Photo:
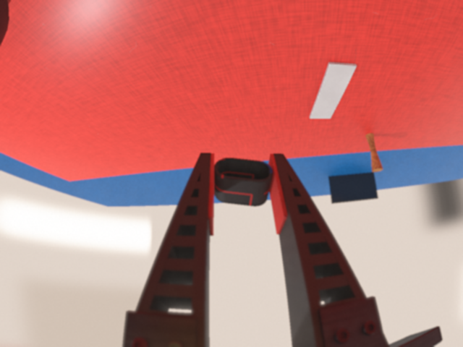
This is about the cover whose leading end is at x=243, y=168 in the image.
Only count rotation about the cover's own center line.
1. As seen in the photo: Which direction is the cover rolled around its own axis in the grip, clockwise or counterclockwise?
Clockwise

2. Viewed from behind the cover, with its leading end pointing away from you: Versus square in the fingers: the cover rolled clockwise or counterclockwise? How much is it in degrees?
Counterclockwise, 9°

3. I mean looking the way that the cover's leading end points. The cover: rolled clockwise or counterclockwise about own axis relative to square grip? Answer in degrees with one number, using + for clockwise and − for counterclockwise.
-9

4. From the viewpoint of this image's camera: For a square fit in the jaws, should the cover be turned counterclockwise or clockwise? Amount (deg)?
Counterclockwise, 9°
